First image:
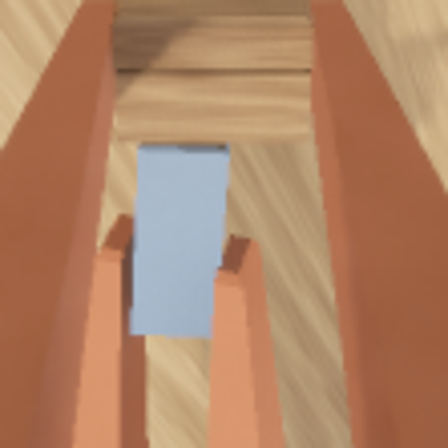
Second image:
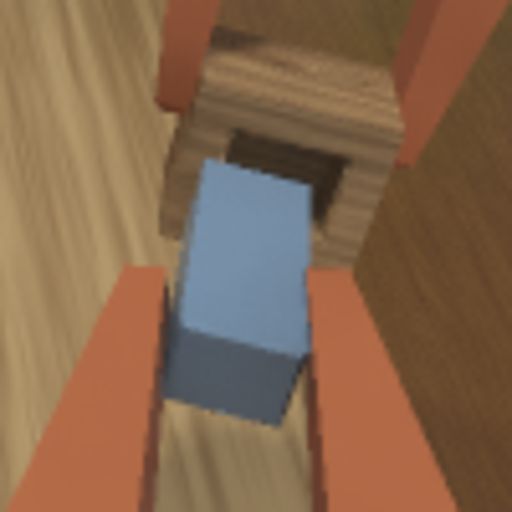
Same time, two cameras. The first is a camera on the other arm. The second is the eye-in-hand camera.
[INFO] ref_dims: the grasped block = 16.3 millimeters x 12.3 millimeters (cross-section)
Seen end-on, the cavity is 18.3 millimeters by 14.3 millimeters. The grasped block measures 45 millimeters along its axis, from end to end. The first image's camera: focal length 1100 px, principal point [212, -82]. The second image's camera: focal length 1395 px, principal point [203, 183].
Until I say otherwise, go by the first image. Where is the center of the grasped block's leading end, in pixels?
[184, 128]
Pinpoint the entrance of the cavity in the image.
[212, 94]
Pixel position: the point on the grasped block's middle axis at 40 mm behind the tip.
[175, 297]
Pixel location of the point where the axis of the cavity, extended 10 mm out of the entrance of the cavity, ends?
[212, 140]
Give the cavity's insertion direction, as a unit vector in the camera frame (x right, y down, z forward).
[0.00, -0.90, -0.44]
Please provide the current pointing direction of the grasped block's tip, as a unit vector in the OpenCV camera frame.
[0.06, -0.91, -0.41]
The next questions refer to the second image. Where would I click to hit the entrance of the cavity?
[278, 186]
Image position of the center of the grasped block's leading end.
[246, 204]
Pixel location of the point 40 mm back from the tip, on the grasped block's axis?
[232, 356]
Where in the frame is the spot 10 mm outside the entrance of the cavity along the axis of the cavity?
[279, 219]
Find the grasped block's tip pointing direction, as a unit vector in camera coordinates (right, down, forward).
[0.07, -0.47, 0.88]
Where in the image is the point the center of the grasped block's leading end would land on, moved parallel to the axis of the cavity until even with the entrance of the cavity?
[246, 179]
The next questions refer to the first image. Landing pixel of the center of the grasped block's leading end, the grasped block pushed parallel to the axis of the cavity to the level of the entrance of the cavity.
[184, 94]
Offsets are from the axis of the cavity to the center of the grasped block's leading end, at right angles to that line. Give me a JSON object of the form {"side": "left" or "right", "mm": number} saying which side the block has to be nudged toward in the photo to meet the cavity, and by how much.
{"side": "right", "mm": 5.1}
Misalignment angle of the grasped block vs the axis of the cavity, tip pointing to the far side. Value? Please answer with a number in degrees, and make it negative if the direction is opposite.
2
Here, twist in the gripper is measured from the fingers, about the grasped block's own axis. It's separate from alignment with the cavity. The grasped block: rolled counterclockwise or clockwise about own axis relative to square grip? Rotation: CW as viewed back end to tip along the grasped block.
clockwise
